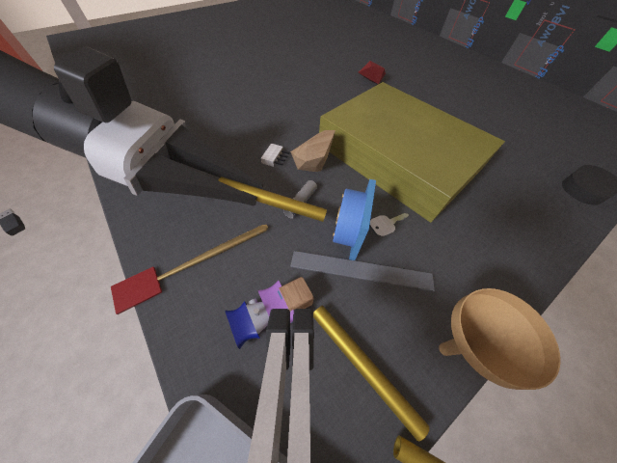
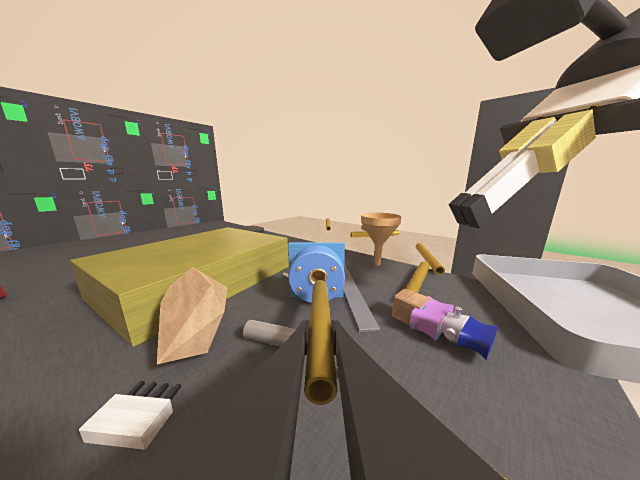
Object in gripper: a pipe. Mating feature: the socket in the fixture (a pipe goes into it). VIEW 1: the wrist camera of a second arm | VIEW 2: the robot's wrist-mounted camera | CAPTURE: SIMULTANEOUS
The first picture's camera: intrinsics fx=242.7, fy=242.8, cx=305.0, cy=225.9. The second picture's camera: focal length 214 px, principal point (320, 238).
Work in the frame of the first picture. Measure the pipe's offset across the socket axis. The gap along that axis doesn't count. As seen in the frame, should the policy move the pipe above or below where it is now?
Above
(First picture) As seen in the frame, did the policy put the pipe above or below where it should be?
Below
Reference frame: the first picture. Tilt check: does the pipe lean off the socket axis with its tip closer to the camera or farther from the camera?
Farther
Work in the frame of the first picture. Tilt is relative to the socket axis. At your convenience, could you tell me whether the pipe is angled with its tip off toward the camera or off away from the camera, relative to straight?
Away
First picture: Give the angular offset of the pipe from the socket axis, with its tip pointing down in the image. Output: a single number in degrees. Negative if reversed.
+4.4
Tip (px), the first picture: (324, 215)
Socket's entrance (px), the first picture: (337, 215)
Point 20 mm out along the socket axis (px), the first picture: (318, 210)
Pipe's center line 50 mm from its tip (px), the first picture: (278, 201)
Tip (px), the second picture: (319, 287)
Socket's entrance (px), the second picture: (317, 277)
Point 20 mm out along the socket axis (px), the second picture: (317, 287)
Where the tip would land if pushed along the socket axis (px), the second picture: (319, 280)
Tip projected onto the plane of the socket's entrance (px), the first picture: (336, 218)
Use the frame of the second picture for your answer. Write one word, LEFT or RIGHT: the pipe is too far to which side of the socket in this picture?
RIGHT
